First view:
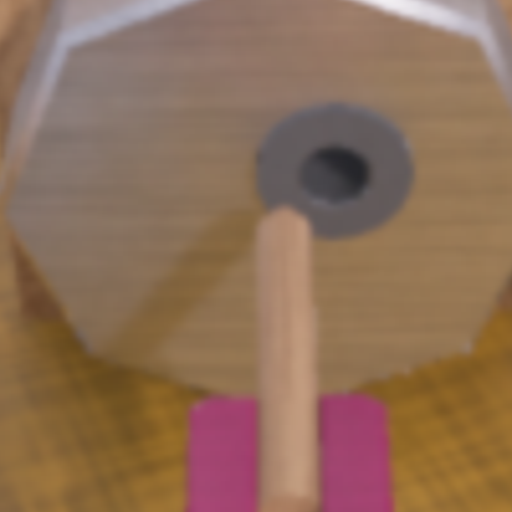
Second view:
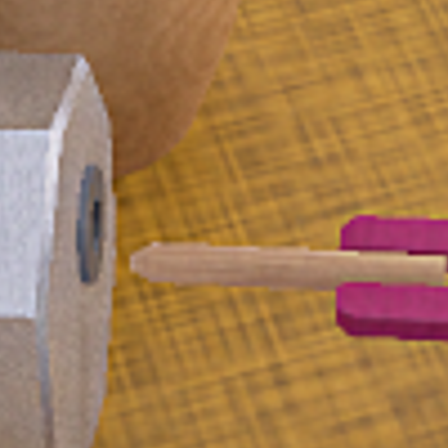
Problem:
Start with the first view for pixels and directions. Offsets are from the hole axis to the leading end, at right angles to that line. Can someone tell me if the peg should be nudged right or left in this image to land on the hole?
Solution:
It should be nudged right.
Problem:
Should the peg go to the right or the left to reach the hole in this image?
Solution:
The right
